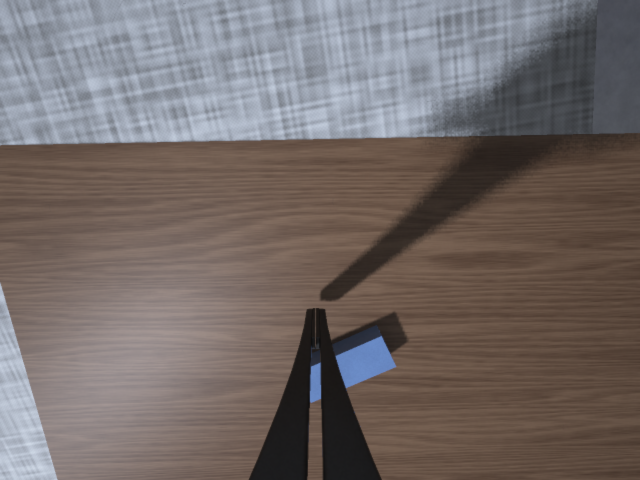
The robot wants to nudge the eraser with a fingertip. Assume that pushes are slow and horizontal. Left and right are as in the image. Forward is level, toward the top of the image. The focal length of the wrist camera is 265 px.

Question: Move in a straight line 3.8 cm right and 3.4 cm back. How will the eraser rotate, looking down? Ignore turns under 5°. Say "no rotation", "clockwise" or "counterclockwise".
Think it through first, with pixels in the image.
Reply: The push goes from [315, 312] to [378, 363].
In the image, it goes mostly right.
The center of mass is at [344, 363].
The push's line passes above the center of mass.
Pushing right, above the center of mass, turns it clockwise.
Answer: clockwise

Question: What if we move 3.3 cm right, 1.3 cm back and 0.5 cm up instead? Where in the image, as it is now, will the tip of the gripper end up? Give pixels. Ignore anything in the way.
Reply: [372, 336]

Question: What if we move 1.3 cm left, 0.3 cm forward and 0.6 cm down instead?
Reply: [294, 302]

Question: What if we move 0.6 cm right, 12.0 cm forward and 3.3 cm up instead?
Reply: [330, 60]

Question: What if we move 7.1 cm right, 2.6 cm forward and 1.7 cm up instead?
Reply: [455, 281]
